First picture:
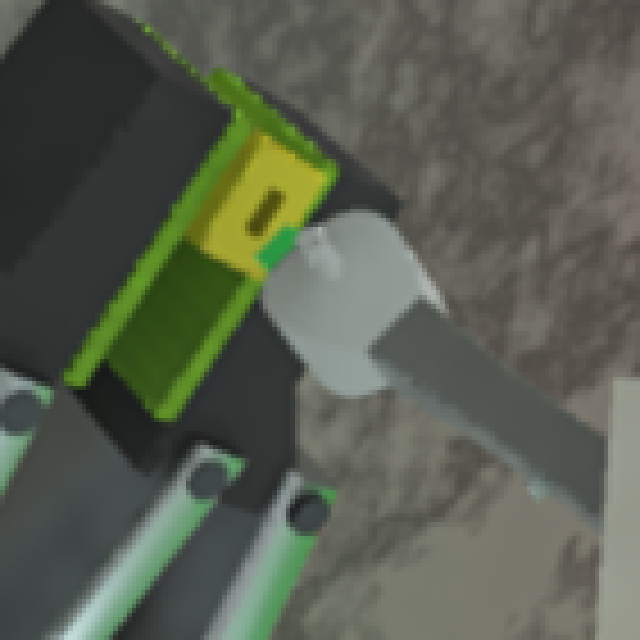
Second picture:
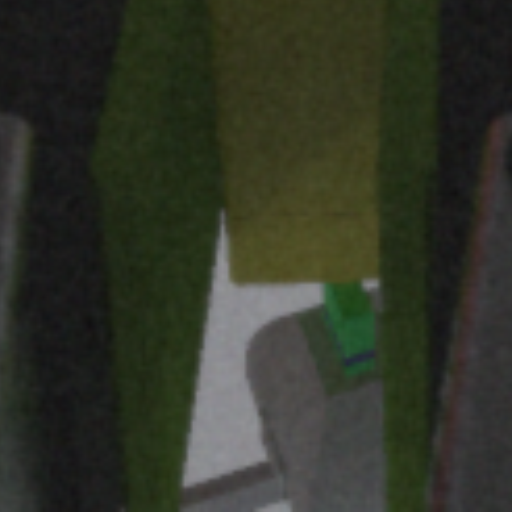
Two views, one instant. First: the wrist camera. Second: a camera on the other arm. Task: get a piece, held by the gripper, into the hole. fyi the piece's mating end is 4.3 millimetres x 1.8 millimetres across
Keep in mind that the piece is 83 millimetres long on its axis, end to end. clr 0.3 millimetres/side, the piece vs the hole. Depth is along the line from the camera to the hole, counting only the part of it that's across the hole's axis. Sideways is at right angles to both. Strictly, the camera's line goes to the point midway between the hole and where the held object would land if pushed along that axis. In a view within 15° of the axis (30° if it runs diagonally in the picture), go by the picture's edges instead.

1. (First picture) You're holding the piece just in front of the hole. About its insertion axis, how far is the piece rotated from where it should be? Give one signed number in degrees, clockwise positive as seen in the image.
+19°

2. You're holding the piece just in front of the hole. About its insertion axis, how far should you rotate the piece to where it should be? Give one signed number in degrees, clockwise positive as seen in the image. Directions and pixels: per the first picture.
-19°

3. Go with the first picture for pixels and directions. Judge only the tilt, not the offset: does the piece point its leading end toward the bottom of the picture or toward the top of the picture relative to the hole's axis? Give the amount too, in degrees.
0°

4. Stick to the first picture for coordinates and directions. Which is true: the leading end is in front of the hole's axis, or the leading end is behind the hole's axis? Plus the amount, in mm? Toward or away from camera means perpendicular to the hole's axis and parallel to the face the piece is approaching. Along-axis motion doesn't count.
in front, 1.5 mm

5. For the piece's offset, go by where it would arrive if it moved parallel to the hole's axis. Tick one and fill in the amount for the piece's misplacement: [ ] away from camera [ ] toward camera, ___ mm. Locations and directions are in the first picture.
Toward camera, 1.5 mm
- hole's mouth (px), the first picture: (265, 213)
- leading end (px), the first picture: (274, 245)
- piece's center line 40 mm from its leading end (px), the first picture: (567, 459)
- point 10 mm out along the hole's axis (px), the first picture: (328, 259)
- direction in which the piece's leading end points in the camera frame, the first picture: [-0.67, -0.40, 0.63]
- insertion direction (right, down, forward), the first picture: [-0.67, -0.40, 0.63]
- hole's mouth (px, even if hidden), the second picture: (315, 202)
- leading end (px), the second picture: (347, 287)
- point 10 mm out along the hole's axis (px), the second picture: (321, 323)
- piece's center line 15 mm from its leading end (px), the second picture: (353, 459)
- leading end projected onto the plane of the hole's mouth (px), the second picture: (344, 225)
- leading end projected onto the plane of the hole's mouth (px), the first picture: (243, 222)
